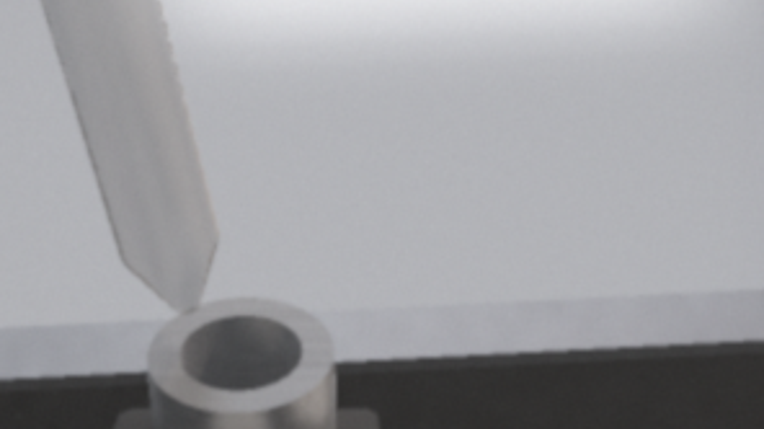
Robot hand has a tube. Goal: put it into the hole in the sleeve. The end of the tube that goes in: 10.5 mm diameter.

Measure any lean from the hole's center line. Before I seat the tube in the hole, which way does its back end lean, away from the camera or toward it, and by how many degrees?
Toward the camera, by 8 degrees.

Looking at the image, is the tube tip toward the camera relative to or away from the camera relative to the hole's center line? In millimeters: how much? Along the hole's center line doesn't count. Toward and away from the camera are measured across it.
Away, 4.1 mm

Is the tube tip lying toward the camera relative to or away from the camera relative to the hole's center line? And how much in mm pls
Away, 4.1 mm
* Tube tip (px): (187, 306)
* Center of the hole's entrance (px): (241, 352)
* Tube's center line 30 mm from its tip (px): (124, 81)
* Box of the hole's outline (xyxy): [179, 315, 302, 390]
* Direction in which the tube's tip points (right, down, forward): [0.13, 0.77, 0.63]
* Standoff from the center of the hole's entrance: 3.4 mm
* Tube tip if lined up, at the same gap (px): (239, 326)
